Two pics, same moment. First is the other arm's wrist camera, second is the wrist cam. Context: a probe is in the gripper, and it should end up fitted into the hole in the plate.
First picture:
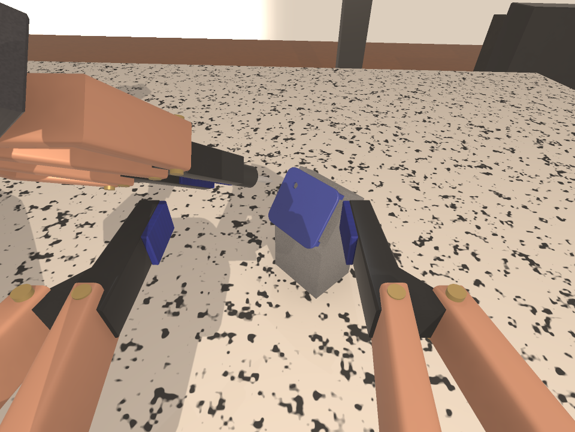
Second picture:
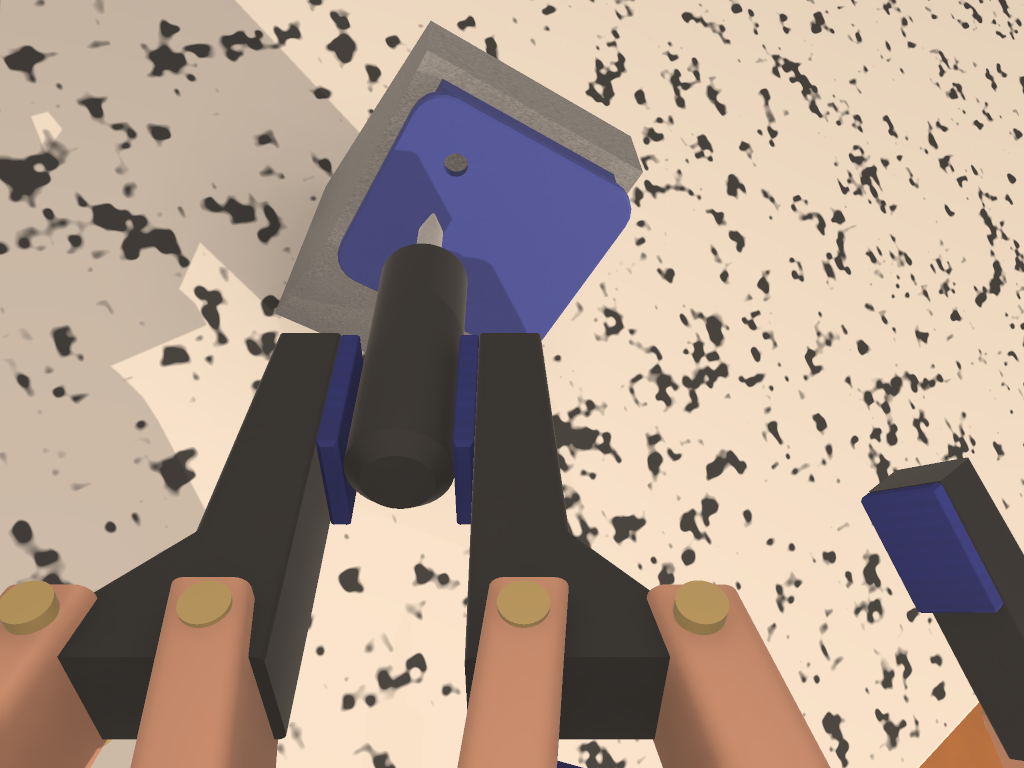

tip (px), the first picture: [272, 181]
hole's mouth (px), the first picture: [294, 185]
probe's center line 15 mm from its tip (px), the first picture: [255, 177]
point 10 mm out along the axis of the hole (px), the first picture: [285, 182]
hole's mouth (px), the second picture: [455, 165]
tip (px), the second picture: [433, 214]
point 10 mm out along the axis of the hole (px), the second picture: [455, 191]
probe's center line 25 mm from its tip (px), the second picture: [421, 305]
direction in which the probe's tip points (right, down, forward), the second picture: [0.00, -0.64, 0.77]
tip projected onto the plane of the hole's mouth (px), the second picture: [436, 166]
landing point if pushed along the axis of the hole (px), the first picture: [290, 185]
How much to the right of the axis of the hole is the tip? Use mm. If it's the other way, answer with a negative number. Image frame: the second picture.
-3.3
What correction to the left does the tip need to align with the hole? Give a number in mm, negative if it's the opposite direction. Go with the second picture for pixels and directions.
-3.3
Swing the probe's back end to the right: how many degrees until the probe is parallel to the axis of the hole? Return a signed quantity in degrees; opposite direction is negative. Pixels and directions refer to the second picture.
1.9
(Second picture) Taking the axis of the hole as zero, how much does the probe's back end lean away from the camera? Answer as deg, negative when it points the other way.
2.0
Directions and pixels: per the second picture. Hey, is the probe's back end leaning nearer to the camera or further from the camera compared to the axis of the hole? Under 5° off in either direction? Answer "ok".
ok
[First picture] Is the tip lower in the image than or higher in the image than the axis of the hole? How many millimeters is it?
1.1 mm lower
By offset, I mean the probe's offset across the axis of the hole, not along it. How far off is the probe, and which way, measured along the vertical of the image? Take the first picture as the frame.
1.1 mm toward the bottom
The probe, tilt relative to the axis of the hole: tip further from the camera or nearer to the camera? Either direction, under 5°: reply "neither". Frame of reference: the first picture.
neither
